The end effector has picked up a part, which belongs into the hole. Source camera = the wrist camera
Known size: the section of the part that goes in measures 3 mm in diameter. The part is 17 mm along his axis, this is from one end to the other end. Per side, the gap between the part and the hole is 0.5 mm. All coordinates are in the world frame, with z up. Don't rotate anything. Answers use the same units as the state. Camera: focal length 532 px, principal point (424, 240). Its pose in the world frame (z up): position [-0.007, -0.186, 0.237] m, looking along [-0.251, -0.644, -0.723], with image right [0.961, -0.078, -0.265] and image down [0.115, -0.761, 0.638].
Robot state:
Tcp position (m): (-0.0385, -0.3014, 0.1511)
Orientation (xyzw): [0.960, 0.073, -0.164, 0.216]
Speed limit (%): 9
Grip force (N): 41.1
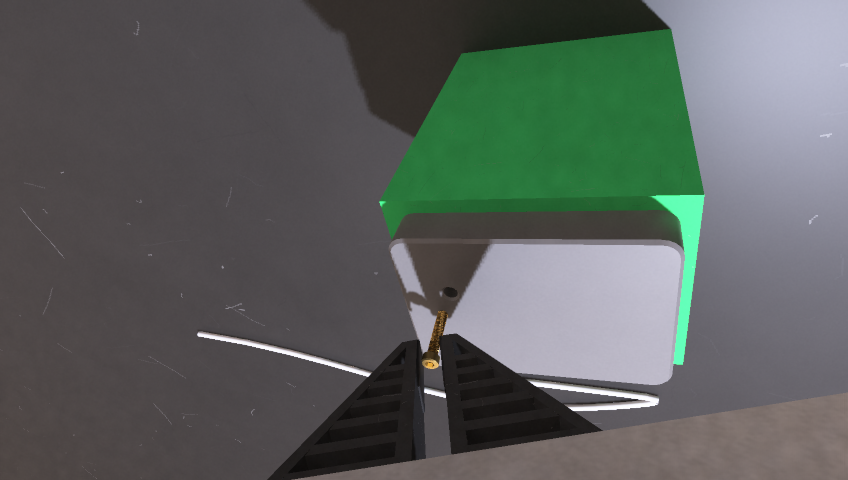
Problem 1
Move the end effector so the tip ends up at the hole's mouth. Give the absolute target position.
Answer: (-0.0361, -0.2932, 0.1509)
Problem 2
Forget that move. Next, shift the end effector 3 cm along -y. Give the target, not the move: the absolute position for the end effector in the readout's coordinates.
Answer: (-0.0385, -0.3314, 0.1511)
